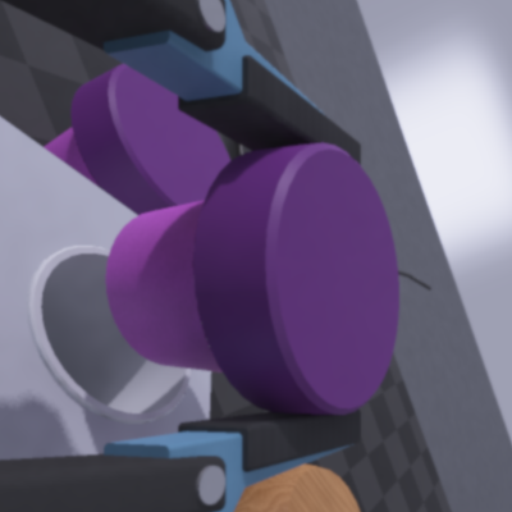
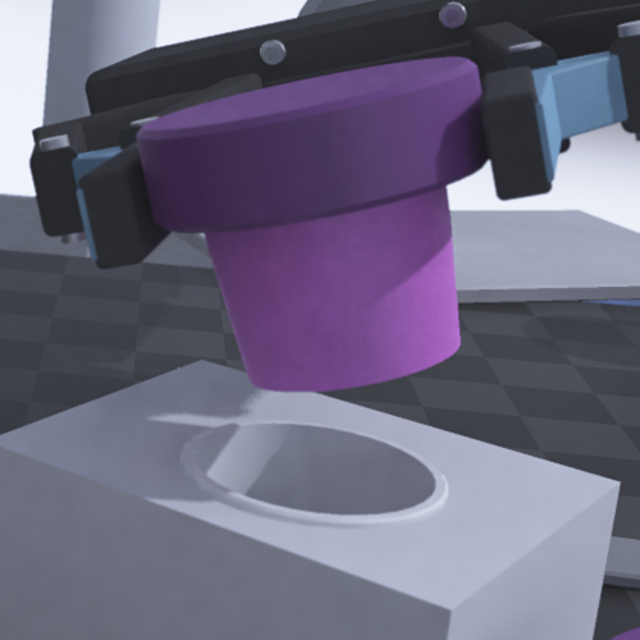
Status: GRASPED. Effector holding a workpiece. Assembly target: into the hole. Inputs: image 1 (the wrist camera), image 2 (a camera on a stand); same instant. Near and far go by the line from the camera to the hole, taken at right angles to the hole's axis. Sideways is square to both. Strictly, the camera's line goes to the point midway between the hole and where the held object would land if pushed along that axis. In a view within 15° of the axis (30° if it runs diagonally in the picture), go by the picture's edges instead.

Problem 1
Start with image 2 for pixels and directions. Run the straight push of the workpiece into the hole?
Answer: No. Tilt the workpiece's back end 17° right and 2° toward the camera, pivoting on its leading end. Shift the workpiece 3.4 mm left and 2.3 mm toward the camera. Then push it straight in.
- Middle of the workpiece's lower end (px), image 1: [171, 290]
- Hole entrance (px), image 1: [123, 333]
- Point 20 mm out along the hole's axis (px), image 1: [207, 299]
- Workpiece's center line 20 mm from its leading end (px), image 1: [265, 286]
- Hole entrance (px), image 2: [313, 466]
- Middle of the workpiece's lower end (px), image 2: [352, 359]
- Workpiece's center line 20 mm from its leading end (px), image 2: [325, 215]
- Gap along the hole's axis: 15.0 mm
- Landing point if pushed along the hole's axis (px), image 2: [339, 463]
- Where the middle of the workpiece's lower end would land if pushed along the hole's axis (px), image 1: [108, 316]

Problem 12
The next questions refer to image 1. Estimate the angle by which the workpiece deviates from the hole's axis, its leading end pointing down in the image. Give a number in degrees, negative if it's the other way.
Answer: -16

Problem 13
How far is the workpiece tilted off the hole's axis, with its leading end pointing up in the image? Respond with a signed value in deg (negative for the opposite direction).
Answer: 16
